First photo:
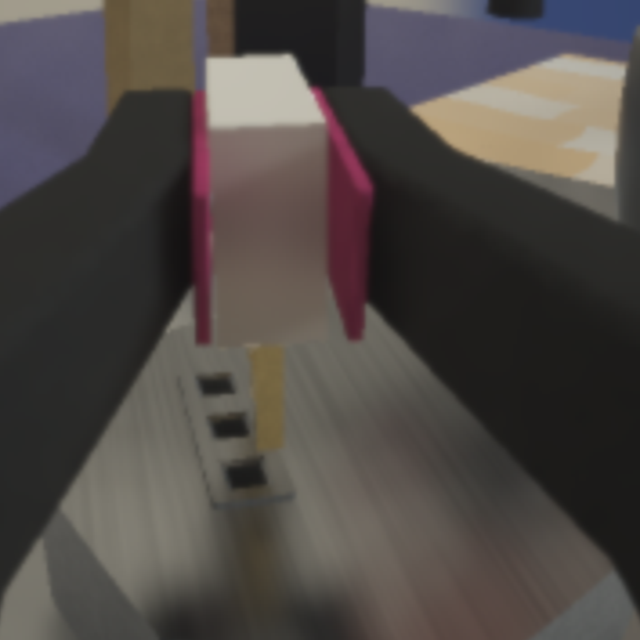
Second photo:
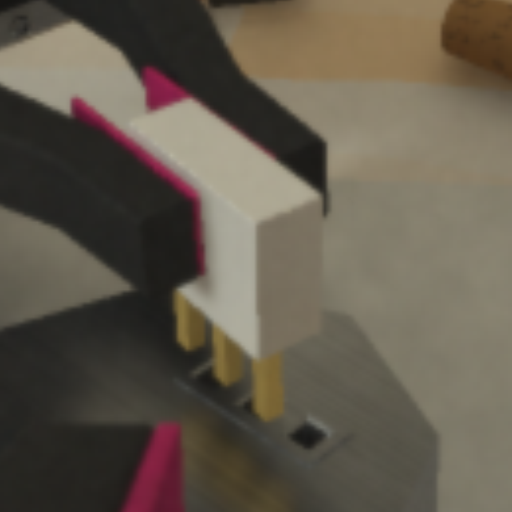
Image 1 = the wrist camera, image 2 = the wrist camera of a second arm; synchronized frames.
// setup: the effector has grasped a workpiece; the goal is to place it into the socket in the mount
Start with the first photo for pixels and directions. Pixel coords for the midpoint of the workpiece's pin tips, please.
(264, 394)
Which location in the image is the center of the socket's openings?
(230, 425)
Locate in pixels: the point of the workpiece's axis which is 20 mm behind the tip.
(261, 274)
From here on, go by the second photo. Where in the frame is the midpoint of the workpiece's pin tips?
(229, 376)
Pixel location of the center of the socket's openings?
(260, 402)
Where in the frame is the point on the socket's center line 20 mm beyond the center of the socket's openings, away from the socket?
(254, 317)
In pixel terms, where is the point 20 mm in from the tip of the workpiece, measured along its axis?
(225, 288)
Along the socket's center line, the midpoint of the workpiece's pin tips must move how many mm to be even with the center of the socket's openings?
7.3 mm
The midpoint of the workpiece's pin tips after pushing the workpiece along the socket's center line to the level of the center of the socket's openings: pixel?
(231, 406)
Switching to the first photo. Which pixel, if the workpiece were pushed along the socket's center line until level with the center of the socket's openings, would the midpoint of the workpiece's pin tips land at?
(262, 433)
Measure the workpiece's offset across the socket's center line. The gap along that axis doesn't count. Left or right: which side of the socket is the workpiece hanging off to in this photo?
right
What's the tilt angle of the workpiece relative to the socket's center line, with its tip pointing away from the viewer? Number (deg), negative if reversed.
-1
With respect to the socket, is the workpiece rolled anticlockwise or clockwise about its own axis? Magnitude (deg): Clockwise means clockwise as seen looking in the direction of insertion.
9° clockwise
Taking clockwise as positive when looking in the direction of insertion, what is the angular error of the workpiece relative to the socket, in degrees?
9°
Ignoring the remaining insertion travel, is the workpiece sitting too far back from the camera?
No.
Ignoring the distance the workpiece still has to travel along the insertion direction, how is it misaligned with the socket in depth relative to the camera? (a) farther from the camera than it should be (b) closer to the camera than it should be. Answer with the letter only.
b
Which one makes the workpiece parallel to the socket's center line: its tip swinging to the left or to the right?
Left
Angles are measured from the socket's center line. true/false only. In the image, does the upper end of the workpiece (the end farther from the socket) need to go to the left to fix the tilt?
false
